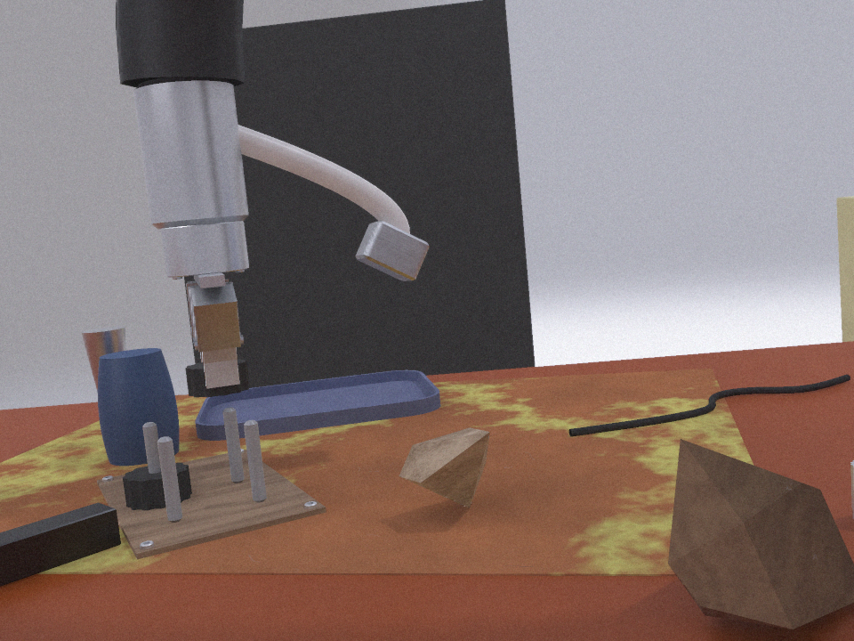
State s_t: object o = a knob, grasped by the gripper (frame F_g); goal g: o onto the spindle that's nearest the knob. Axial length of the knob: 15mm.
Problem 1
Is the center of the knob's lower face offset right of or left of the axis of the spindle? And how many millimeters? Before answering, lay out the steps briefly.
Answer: Lower end at (219, 391), spindle at (228, 408)
Gap along the axis ≈ 7.3 mm
Pushed straight on, it lands at (221, 404)
Its miss has a component of 7.3 px left
Scale that way ≈ 1.91 px/mm
Offset = 7.3 / 1.91 = 3.8 mm
=> Left, 3.8 mm

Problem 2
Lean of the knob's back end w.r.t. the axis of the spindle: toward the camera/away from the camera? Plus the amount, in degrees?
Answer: Away, 1 degree
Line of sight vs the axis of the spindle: 79 degrees
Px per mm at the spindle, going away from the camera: 0.4
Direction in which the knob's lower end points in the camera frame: [0.09, 0.99, 0.10]
